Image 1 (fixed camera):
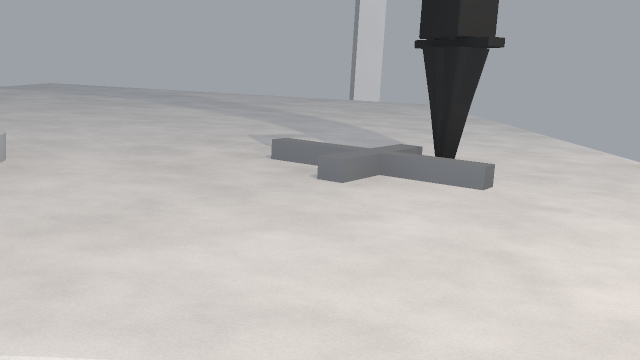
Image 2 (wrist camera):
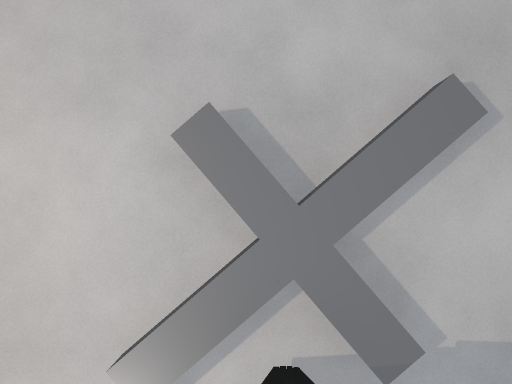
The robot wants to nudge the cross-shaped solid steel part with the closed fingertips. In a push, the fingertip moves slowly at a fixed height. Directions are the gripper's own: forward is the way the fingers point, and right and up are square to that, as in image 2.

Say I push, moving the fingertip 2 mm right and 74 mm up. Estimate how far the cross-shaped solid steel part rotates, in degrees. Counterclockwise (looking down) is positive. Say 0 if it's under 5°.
0

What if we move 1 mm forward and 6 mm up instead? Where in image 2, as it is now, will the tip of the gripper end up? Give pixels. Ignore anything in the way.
[286, 361]
